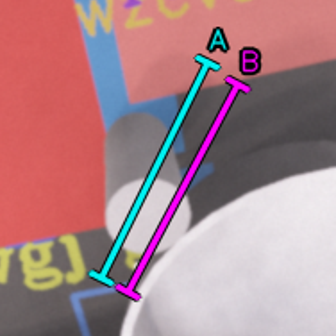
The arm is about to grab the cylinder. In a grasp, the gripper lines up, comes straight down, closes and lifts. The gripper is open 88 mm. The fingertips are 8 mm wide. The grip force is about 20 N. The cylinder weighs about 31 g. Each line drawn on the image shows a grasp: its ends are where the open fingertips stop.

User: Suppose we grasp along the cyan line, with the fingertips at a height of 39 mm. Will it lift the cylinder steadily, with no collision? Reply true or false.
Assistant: true
